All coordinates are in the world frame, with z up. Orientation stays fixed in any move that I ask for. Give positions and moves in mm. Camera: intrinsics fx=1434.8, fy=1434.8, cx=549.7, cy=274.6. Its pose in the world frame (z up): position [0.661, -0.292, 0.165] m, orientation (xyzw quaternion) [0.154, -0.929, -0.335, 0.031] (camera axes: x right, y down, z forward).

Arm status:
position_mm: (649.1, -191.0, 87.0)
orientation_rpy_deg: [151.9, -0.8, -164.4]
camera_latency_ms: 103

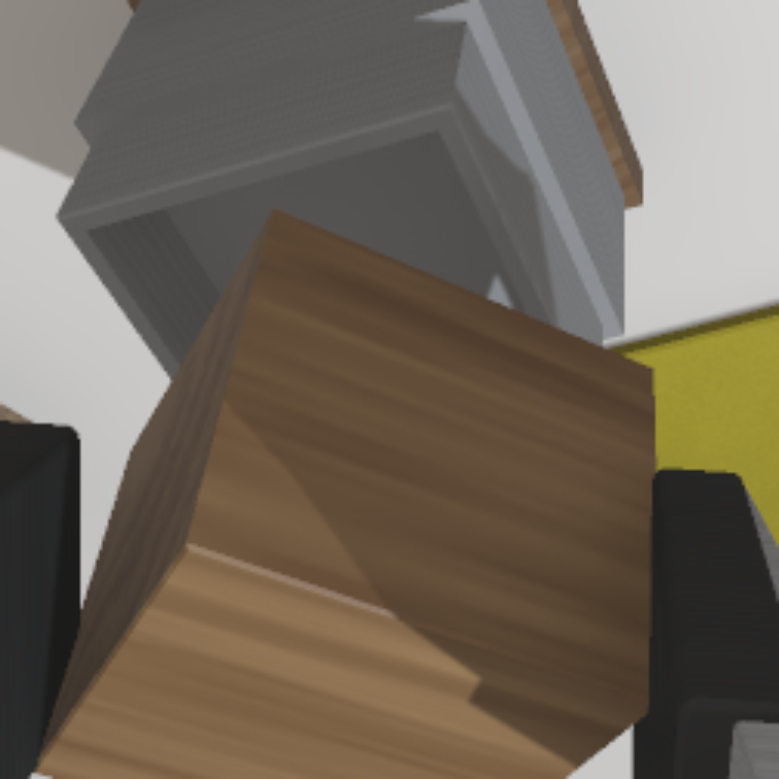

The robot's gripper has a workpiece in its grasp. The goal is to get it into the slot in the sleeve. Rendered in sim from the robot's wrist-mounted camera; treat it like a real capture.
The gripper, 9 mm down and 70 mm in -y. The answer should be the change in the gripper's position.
(0.0, -70.0, -9.0)
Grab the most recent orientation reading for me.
[151.9, -0.8, -164.4]
